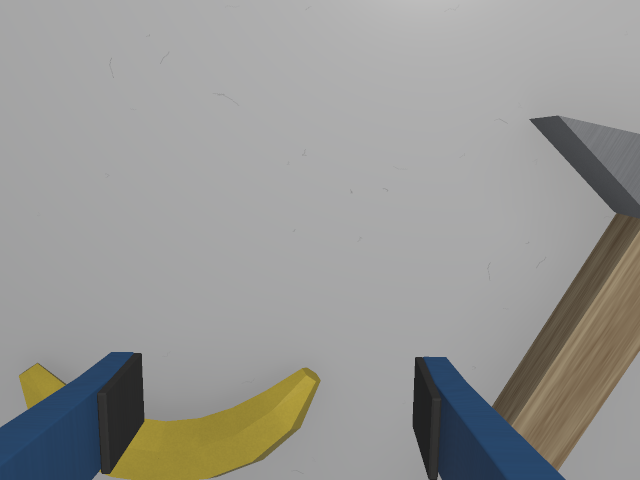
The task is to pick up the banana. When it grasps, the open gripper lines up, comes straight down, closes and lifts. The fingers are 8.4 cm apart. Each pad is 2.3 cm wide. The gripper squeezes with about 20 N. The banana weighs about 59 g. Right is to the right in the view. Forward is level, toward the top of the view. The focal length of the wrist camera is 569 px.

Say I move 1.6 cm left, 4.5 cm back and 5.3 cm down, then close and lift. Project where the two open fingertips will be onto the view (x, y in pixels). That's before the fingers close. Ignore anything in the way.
(152, 435) and (353, 438)

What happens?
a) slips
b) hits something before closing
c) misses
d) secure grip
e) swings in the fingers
c

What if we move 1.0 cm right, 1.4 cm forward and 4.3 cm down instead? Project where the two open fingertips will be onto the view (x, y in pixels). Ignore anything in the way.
(202, 304) and (422, 307)

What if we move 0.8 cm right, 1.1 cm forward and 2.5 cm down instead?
(186, 327) and (426, 331)

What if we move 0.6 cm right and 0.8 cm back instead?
(165, 412) and (432, 416)
